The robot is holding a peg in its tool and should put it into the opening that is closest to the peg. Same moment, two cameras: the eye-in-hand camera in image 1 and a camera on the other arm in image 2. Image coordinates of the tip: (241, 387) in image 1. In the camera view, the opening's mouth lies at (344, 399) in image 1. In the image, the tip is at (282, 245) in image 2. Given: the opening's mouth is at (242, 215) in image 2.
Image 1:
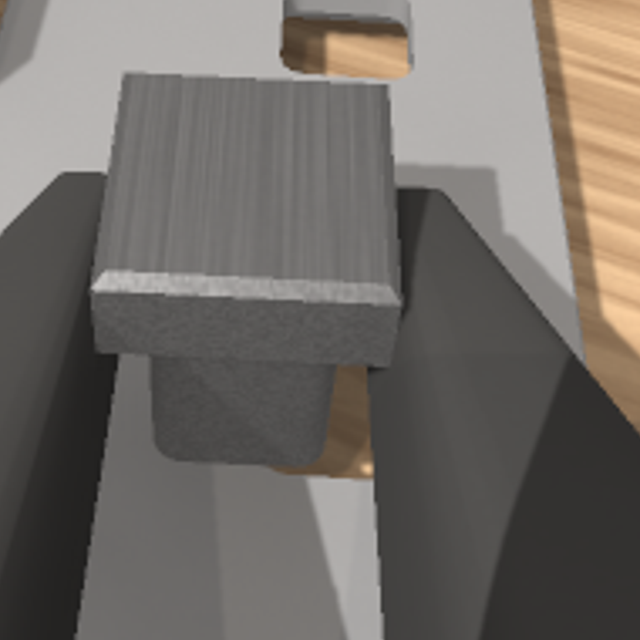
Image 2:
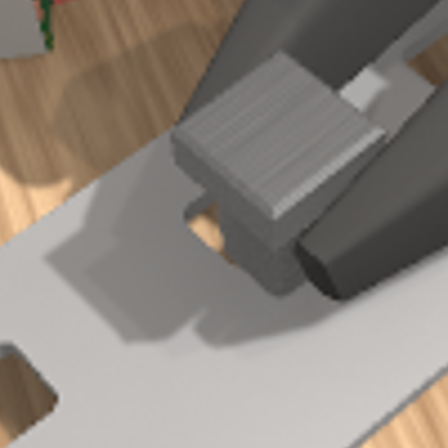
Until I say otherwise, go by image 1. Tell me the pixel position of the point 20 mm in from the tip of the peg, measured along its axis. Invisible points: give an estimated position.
(247, 254)
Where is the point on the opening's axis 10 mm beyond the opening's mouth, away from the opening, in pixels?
(353, 339)
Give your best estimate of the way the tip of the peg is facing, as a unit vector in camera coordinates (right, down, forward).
[-0.02, 0.70, 0.71]
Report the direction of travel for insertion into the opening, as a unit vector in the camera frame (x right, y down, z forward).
[-0.02, 0.70, 0.72]
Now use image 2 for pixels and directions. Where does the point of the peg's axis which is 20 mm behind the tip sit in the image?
(278, 171)
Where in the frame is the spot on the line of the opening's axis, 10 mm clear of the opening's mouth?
(239, 179)
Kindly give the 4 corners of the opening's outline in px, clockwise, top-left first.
(176, 213), (247, 161), (310, 217), (237, 272)
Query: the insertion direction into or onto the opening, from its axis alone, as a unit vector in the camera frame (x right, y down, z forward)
[0.08, 0.51, 0.86]
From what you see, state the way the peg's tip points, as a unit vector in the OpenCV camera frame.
[0.08, 0.50, 0.86]
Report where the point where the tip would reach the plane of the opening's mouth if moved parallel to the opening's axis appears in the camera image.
(282, 249)
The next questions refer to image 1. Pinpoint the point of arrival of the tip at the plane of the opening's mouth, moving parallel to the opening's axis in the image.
(241, 395)
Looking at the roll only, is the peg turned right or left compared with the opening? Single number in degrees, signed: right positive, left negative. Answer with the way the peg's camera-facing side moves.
1
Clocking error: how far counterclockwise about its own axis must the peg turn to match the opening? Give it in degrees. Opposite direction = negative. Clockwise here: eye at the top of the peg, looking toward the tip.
-1
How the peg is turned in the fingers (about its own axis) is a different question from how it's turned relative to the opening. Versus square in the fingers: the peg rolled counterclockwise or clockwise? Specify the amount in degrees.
0°
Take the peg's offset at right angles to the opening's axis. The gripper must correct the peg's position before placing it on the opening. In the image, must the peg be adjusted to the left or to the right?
To the right
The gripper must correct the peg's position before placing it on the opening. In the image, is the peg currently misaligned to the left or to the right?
To the left
